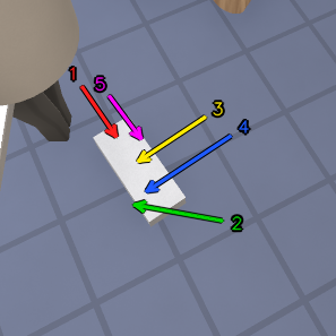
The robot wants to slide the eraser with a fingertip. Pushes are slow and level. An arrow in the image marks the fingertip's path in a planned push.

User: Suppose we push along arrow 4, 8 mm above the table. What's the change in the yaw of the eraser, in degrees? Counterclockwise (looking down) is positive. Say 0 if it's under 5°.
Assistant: -36
